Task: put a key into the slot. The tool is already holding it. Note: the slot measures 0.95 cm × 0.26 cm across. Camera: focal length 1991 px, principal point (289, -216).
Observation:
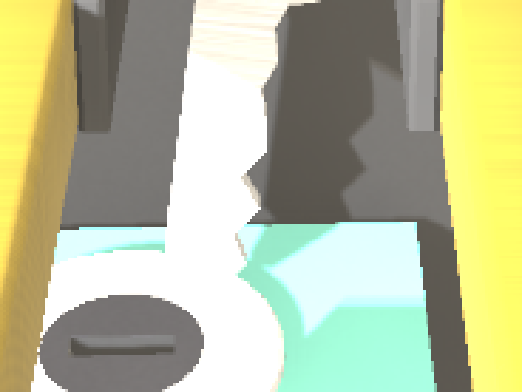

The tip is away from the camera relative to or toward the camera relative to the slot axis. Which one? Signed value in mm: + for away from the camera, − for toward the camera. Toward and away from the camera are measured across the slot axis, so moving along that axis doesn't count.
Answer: 6.4
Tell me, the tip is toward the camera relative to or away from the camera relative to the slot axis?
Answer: away
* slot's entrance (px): (121, 346)
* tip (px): (208, 281)
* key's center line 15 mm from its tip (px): (227, 143)
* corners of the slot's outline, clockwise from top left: (70, 337), (175, 335), (173, 354), (67, 356)
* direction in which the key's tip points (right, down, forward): [-0.13, 0.92, 0.38]
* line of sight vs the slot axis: 51.7 degrees
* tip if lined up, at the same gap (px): (120, 331)
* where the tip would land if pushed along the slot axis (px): (208, 295)
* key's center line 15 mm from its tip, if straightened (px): (202, 143)
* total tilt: 8.3 degrees
